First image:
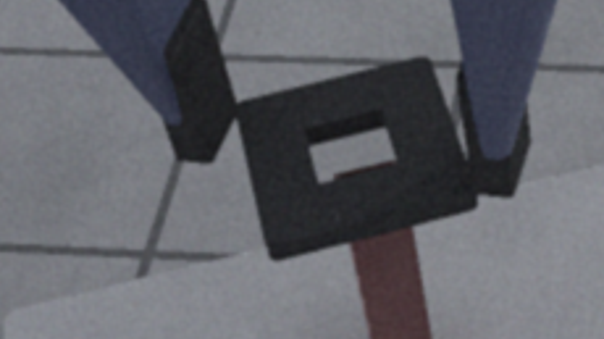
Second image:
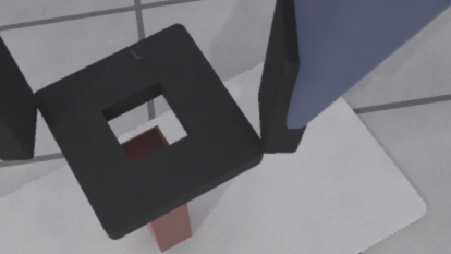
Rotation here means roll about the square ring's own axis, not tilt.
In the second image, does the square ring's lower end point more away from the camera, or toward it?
Away

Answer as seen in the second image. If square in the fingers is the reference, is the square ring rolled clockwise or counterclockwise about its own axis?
Counterclockwise
